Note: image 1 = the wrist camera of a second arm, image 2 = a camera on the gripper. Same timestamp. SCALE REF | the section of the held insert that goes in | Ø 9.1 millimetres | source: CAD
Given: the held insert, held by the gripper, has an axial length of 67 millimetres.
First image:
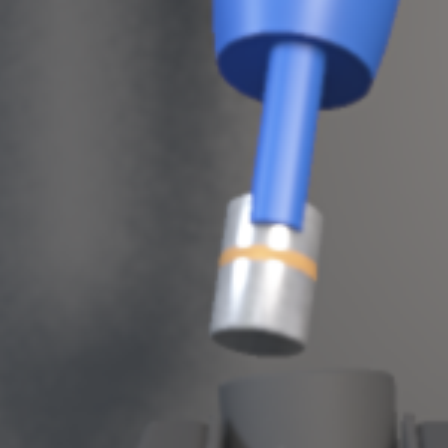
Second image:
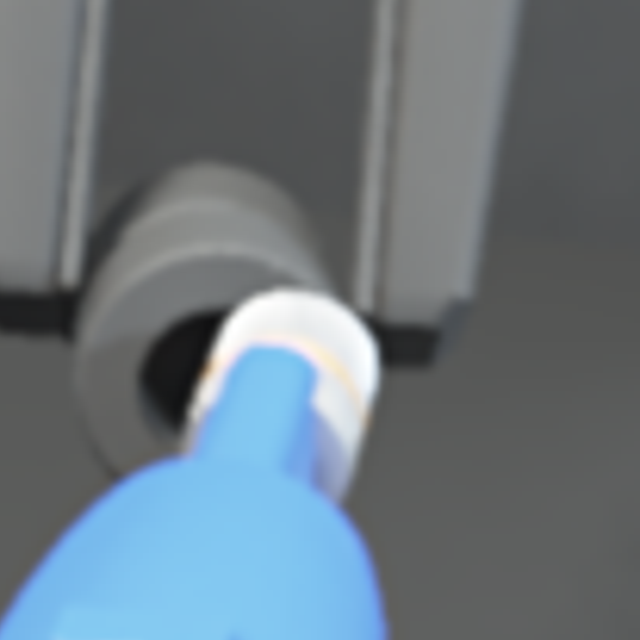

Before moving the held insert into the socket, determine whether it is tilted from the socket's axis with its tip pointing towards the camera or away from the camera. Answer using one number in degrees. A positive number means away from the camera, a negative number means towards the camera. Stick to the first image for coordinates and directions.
-11

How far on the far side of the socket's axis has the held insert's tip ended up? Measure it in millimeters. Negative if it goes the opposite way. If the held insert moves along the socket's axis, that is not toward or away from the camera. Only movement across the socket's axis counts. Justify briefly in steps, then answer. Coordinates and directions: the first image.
The first image: tip at (258, 342), socket at (305, 378)
The second image: tip at (296, 365), socket at (217, 387)
Let g be the gap along the axis, d the offset away from the first image's camera, and s the offset to the right in the first image
s ≈ -4.3 mm
In the first image it looks 3.6 mm out along the axis: 1.0 g - 0.09 d = 3.6
In the second image it looks -0.6 mm out along the axis: 0.27 g + 0.94 d - 0.2 s = -0.6
Solving: g = 3.4 mm, d = -2.5 mm
Answer: -2.5
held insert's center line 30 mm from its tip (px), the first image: (298, 46)
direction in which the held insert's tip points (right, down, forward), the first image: [-0.12, 0.97, -0.19]
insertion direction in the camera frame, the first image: [0.05, 1.00, 0.00]
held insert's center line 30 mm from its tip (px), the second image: (213, 623)
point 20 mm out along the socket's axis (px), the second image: (230, 488)
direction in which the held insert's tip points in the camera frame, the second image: [0.19, -0.56, 0.81]
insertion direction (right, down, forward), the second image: [0.00, -0.41, 0.91]
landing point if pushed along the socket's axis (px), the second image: (293, 350)
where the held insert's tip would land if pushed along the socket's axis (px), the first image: (260, 378)

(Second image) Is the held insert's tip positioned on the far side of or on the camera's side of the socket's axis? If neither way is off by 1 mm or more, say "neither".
camera's side

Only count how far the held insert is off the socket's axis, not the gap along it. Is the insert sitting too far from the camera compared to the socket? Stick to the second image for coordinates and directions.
No
